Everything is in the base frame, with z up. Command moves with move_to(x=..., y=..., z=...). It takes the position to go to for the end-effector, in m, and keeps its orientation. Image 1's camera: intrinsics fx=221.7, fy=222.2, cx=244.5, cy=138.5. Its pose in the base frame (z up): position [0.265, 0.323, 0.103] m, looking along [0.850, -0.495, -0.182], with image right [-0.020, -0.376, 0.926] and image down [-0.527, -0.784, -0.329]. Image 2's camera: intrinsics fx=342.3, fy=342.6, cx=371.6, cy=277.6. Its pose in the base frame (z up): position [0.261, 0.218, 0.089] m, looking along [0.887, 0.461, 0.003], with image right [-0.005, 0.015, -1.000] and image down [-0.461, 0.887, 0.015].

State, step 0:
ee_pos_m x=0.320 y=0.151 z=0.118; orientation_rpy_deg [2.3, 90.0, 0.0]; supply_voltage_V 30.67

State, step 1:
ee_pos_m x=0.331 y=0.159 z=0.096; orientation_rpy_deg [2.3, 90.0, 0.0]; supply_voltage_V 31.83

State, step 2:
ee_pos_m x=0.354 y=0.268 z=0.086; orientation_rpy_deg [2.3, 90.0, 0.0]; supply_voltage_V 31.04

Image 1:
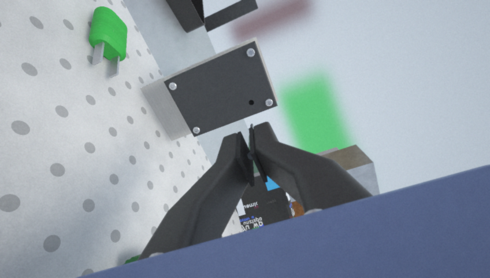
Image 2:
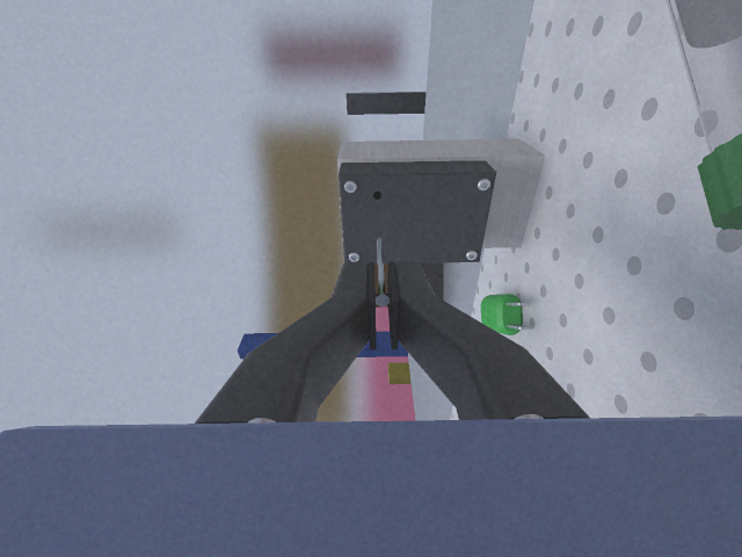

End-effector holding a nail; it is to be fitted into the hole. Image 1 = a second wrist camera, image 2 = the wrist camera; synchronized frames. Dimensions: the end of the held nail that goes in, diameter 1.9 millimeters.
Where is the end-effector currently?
x=0.354 y=0.268 z=0.086
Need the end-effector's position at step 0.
x=0.320 y=0.151 z=0.118
